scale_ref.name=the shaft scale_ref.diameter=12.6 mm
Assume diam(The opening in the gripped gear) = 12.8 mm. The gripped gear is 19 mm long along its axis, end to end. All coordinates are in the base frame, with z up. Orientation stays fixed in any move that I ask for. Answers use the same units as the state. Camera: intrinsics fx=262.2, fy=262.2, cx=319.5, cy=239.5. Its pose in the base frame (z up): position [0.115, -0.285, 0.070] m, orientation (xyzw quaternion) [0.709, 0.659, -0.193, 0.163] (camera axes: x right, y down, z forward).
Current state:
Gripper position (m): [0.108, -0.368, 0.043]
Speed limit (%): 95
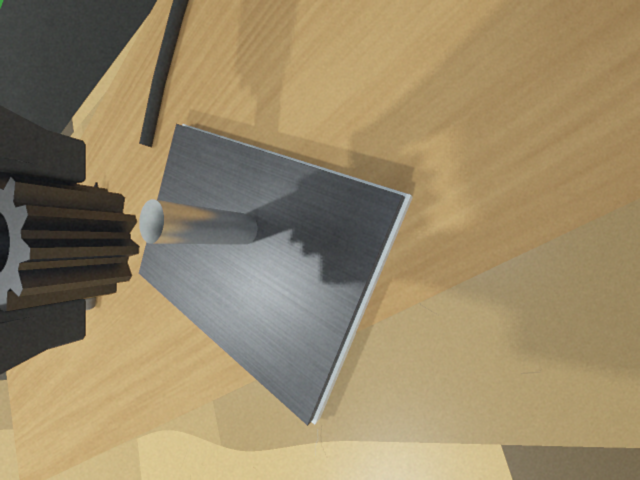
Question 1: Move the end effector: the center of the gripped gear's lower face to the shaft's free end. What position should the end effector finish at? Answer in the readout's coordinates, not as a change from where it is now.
[0.103, -0.362, 0.035]
